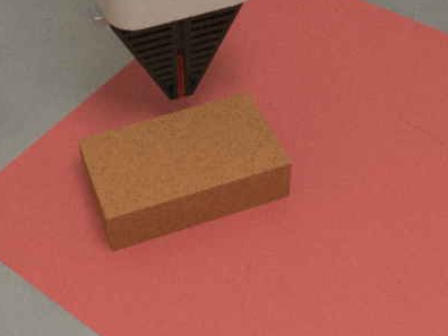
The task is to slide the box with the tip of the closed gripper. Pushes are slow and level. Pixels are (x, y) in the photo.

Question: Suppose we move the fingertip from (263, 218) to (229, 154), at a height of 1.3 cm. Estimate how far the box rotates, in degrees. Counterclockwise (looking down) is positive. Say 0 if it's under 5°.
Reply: 25
